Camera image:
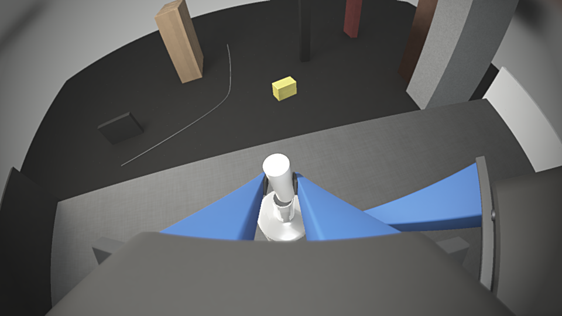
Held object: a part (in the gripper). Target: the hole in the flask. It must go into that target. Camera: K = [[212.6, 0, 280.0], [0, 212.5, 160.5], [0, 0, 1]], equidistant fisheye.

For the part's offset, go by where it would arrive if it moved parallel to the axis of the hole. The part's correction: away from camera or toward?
Away from the camera.
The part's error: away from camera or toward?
Toward the camera.
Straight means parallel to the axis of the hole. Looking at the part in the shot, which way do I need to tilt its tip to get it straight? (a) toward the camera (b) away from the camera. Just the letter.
b
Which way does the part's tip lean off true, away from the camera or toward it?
Toward
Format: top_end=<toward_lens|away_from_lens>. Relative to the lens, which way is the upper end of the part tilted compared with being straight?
top_end=away_from_lens
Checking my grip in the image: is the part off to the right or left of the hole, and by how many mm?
Right, 2.9 mm
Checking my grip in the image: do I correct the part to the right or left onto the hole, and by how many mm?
Left, 2.9 mm
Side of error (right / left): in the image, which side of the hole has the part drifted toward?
Right
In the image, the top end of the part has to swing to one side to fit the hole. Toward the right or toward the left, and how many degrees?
Toward the right, 5°
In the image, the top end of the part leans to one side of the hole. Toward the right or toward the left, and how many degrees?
Toward the left, 5°
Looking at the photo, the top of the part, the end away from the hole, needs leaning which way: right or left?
right
